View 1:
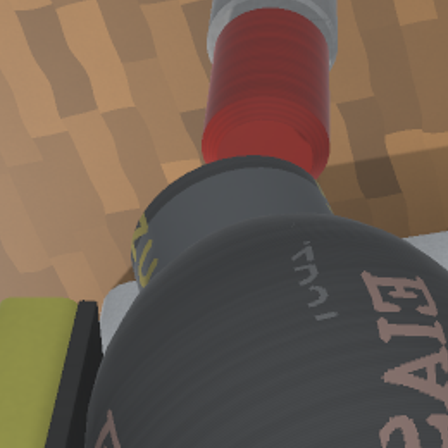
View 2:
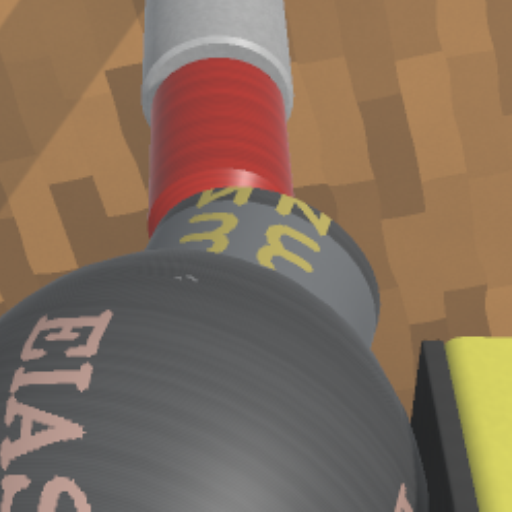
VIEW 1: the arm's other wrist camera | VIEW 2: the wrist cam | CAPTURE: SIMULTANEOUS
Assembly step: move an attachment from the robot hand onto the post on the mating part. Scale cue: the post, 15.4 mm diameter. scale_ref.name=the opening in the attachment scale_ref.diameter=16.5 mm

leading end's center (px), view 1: (231, 234)
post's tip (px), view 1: (265, 158)
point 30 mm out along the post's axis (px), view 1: (252, 354)
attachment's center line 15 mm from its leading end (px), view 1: (267, 332)
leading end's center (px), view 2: (262, 282)
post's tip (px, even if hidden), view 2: (222, 239)
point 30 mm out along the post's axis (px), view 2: (231, 480)
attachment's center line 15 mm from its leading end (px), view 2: (217, 394)
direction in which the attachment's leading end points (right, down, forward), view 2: [0.30, -0.46, 0.83]
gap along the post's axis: 10 mm
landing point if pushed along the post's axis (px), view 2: (258, 216)
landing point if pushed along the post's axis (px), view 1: (236, 179)

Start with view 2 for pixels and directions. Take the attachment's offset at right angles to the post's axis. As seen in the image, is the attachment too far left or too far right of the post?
Too far right

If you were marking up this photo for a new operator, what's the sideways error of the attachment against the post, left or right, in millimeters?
Right, 4 mm

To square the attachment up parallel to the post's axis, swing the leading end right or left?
left

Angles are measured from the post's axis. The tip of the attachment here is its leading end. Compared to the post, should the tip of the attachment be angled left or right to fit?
Left.

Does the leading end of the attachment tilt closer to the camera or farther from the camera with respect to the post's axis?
farther

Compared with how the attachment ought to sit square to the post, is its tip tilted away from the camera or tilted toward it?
Away from the camera

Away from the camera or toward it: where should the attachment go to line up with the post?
Away from it

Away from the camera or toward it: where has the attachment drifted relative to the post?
Toward it
